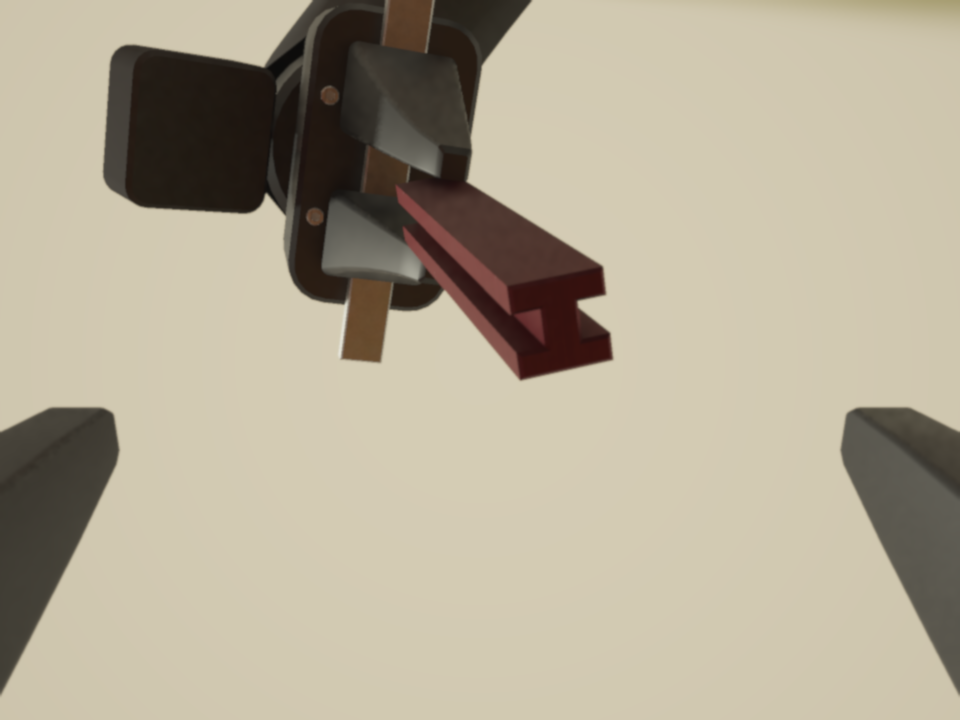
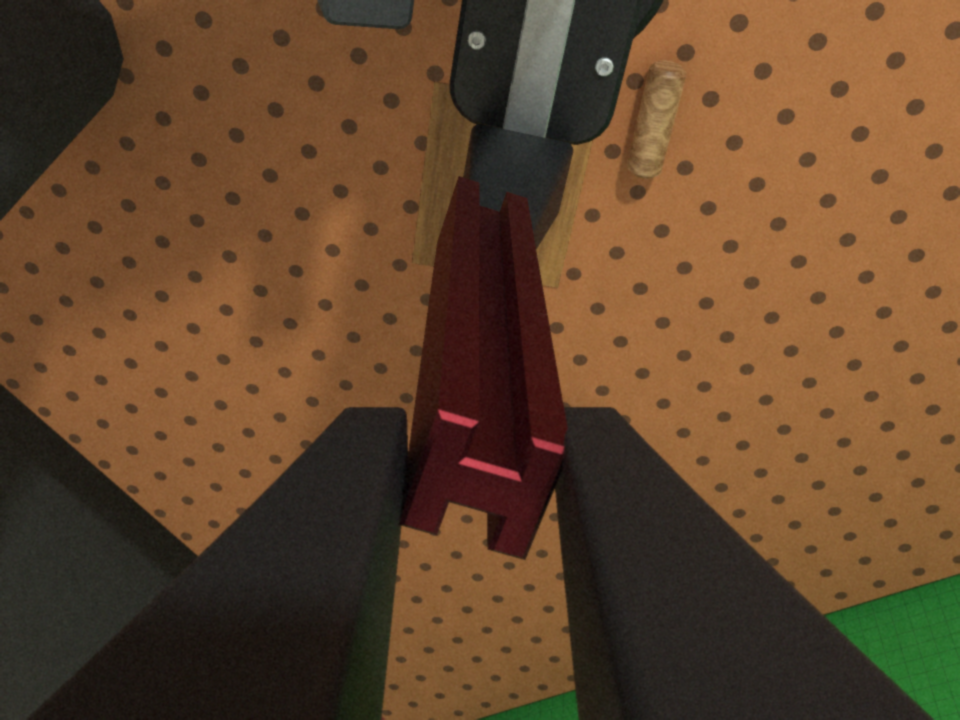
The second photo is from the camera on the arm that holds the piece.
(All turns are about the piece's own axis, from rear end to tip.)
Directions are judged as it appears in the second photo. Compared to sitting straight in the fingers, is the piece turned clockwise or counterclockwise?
Clockwise
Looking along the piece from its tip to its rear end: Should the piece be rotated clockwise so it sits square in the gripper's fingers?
Yes
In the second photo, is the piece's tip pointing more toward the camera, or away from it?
Away
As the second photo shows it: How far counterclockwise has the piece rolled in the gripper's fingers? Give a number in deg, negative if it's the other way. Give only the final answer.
-18
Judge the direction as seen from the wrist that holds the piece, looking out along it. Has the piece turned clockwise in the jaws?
Yes
